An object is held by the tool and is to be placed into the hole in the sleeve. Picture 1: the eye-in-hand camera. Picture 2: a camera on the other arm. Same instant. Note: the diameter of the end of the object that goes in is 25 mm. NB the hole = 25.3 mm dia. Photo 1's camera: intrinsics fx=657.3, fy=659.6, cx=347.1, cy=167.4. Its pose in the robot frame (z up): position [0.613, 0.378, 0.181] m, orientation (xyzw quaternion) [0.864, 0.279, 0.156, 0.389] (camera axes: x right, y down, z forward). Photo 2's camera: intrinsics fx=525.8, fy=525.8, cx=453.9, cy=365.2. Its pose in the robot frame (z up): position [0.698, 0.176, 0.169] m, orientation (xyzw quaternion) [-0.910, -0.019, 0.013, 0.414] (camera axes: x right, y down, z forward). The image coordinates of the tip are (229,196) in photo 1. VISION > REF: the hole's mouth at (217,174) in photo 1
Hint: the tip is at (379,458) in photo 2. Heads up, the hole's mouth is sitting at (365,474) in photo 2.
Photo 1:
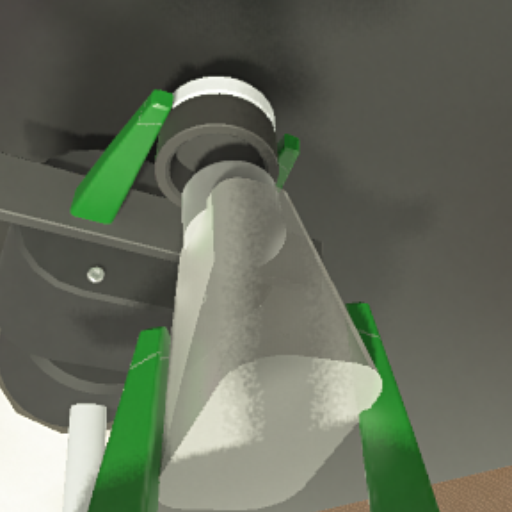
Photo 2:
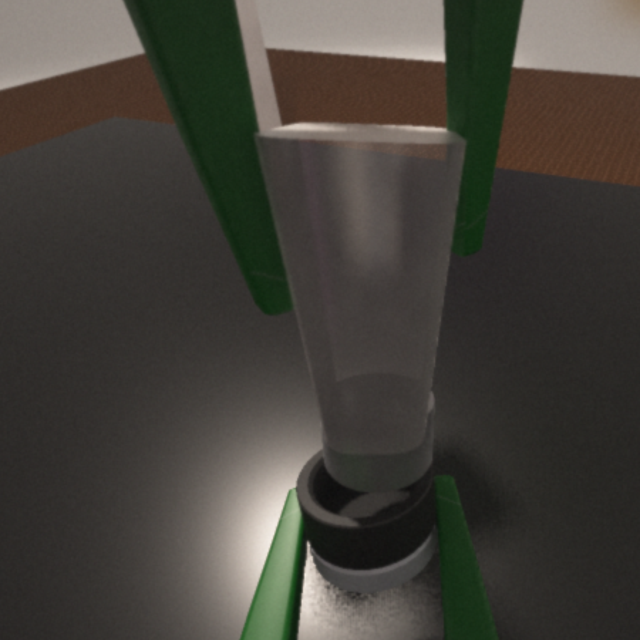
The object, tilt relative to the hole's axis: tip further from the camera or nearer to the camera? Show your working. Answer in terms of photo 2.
If it were straight, the object would be seen about 50° from end-on
It's seen about 53° from end-on
Its back end leans 53 - 50 = 3° further from the camera, so its tip points nearer to the camera
So: Nearer
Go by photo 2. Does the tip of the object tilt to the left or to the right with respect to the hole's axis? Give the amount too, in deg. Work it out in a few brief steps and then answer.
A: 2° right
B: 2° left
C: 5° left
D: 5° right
Tip at (379,458)
50 mm back along its center line: (373,245)
If it were straight, that would be at (351,251)
The difference has a component of 22.8 px to the right
At about 5.39 px/mm, that's 22.8 / 5.39 = 4.2 mm
Its back end leans asin(4.2 / 50) = 5° that way, so its tip points to the left
So: C
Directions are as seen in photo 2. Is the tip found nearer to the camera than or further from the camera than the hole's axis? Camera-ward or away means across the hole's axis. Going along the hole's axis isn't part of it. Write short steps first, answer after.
Photo 2: tip at (379,458), hole at (365,474)
Photo 1: tip at (229,196), hole at (217,174)
Let g be the gap along the axis, d the offset away from photo 2's camera, and s the offset to the right in photo 2
s ≈ 3.7 mm
In photo 2 it looks 2.9 mm out along the axis: 0.75 g + 0.67 d - 0.01 s = 2.9
In photo 1 it looks 5.7 mm out along the axis: 0.65 g - 0.74 d + 0.16 s = 5.7
Solving: g = 5.6 mm, d = -1.9 mm
So: Nearer
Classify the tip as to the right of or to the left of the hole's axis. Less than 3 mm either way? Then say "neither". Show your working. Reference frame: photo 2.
Tip at (379,458), hole at (365,474)
Gap along the axis ≈ 5.7 mm
Pushed straight in, it lands at (381,476)
Its miss has a component of 15.9 px to the right
Scale that way ≈ 4.24 px/mm
Offset = 15.9 / 4.24 = 3.8 mm
So: Right
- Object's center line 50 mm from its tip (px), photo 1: (252,352)
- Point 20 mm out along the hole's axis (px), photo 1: (216,227)
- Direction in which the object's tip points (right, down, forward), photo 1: [-0.23, -0.61, 0.76]
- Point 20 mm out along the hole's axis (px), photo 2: (354,406)
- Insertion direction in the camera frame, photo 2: [0.03, 0.85, 0.52]
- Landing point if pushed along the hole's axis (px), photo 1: (229,181)
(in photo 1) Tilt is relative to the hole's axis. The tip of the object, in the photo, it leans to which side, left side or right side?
left
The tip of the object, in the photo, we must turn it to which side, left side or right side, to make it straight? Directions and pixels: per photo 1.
right
